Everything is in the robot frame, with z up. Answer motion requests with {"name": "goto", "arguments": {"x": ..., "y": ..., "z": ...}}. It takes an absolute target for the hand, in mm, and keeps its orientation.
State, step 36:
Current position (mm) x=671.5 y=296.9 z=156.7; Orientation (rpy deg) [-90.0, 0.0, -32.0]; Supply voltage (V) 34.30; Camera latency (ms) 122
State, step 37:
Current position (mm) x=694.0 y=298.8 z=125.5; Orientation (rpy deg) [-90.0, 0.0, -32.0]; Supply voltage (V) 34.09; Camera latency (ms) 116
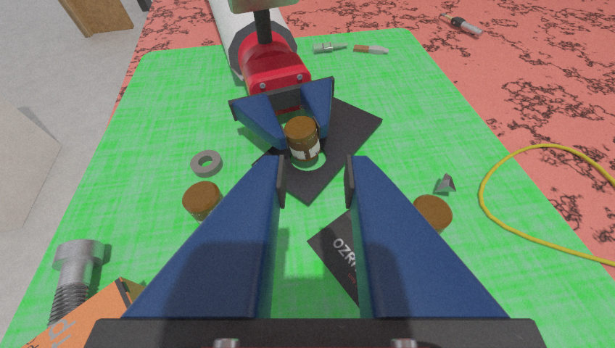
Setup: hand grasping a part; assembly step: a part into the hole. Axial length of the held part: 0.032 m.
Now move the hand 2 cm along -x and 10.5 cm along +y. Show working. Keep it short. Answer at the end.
Now at x=694.0 y=298.8 z=125.5
Move by x=-20.0 y=105.0 z=0.0
x: 694.0 - 20.0 = 674.0
y: 298.8 + 105.0 = 403.8
z: 125.5 + 0.0 = 125.5
Answer: {"name": "goto", "arguments": {"x": 674.0, "y": 403.8, "z": 125.5}}
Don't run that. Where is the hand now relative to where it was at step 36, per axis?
x=22.5 y=1.9 z=-31.2
